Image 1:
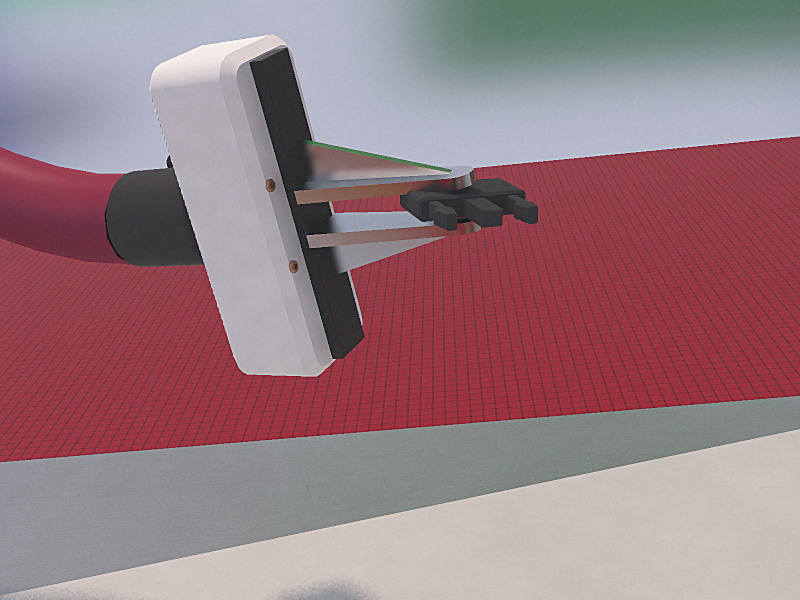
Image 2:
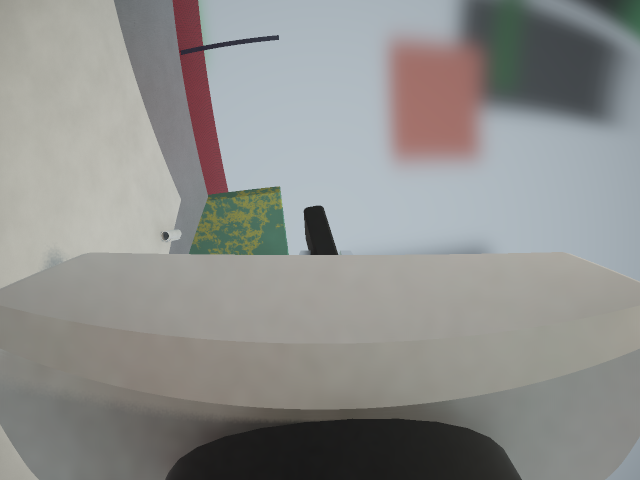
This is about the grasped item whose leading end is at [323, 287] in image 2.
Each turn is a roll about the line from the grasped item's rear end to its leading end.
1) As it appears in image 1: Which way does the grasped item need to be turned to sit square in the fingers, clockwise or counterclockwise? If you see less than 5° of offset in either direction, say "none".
Counterclockwise
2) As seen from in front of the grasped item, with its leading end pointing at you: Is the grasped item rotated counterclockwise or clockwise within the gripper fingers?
Clockwise
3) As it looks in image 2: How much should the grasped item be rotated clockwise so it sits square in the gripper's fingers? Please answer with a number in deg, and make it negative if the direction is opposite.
13
